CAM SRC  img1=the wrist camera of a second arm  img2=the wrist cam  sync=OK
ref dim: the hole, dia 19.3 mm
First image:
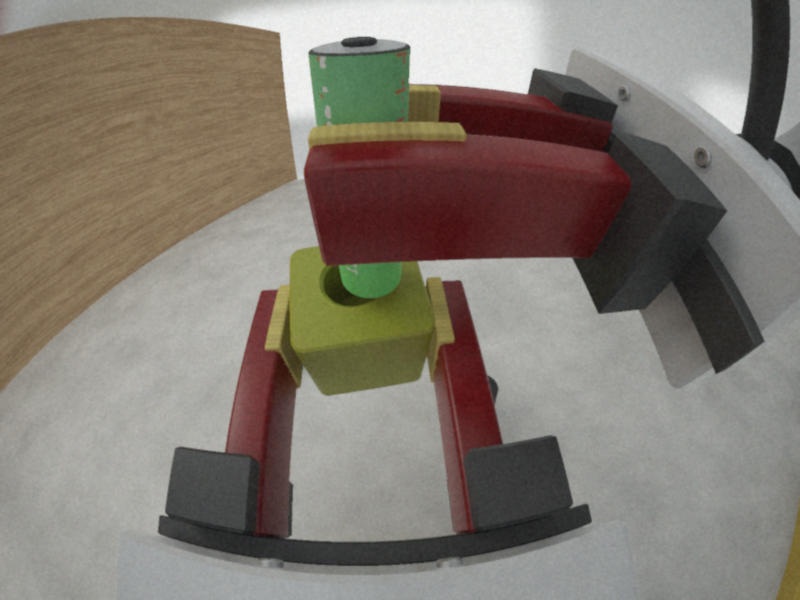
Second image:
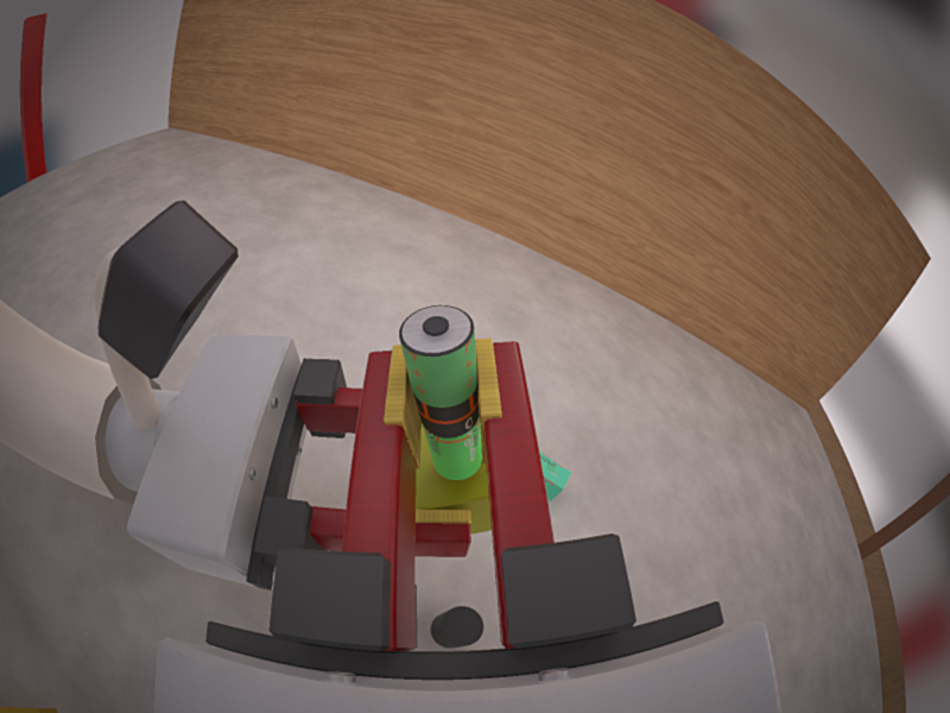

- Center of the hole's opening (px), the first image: (352, 278)
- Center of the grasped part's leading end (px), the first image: (371, 274)
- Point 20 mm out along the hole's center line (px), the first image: (346, 233)
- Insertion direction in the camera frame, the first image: [-0.04, 0.55, 0.83]
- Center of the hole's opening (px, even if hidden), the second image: (461, 448)
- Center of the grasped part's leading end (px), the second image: (457, 458)
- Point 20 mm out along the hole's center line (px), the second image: (456, 420)
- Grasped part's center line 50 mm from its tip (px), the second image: (442, 369)
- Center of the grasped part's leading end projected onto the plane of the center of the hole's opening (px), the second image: (458, 462)
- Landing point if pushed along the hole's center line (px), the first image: (371, 281)
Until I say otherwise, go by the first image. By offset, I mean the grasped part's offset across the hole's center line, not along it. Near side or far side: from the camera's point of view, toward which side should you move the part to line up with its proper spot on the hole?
Far side
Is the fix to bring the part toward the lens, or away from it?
Away from the lens, 1.8 mm.
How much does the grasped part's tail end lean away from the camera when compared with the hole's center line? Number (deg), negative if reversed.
+1.2
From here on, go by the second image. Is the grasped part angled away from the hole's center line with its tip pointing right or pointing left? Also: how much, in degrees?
Left, 1.2 degrees
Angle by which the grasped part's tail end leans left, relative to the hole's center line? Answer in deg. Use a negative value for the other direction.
-1.2
